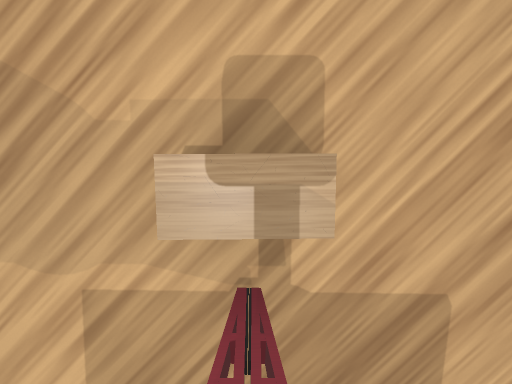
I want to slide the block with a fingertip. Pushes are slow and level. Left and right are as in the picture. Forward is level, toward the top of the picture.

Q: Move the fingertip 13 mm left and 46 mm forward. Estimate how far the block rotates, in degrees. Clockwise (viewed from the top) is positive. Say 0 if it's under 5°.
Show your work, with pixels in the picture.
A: The push goes from (249, 294) to (218, 188).
In the picture, it goes mostly up.
The center of mass is at (246, 190).
The push's line passes left of the center of mass.
Pushing up, left of the center of mass, turns it clockwise.
Answer: 27
